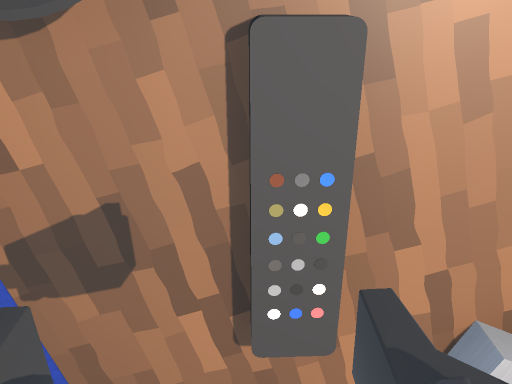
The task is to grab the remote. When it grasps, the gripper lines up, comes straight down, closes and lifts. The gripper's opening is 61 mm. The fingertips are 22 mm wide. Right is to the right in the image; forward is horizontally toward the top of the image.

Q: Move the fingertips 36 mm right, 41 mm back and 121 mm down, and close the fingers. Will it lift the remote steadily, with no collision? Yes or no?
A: No
